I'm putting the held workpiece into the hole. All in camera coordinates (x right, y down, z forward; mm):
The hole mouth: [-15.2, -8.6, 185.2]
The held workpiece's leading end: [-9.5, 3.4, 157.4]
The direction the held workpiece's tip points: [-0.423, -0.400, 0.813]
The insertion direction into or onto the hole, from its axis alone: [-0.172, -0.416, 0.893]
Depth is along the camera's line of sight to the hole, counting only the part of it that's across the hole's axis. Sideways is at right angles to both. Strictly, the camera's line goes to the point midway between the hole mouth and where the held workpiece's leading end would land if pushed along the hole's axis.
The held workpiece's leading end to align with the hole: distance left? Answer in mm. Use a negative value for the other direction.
0.6
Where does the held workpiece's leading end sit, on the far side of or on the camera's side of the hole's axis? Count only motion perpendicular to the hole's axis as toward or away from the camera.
camera's side
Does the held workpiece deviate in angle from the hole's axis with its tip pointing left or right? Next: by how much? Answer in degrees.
left, 15°
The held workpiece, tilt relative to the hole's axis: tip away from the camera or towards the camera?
towards
